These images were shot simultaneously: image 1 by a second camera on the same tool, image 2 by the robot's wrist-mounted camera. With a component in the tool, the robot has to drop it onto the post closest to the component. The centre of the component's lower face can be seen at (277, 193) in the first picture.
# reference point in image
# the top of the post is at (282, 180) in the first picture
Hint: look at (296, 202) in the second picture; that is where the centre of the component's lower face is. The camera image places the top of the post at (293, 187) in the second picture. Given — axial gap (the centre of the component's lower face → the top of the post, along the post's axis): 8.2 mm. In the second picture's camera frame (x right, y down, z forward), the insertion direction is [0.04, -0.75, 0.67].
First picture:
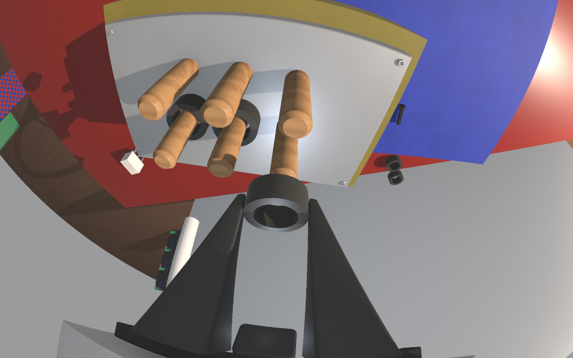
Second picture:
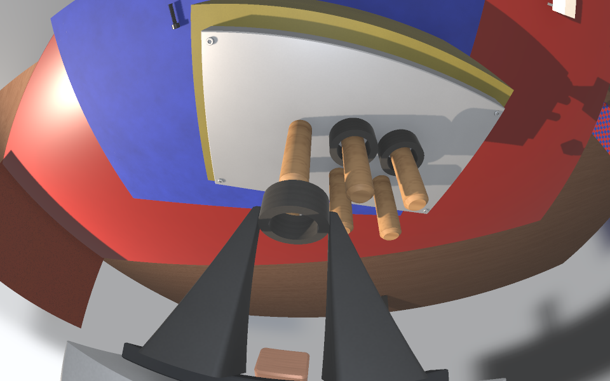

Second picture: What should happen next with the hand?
It's lined up and straight, so slide it straight on.
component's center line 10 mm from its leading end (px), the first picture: (276, 212)
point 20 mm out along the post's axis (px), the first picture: (280, 216)
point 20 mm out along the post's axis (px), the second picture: (289, 225)
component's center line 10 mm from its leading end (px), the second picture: (294, 222)
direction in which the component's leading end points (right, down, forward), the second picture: [0.04, -0.74, 0.67]
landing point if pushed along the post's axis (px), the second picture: (297, 187)
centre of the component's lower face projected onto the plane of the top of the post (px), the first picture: (279, 180)
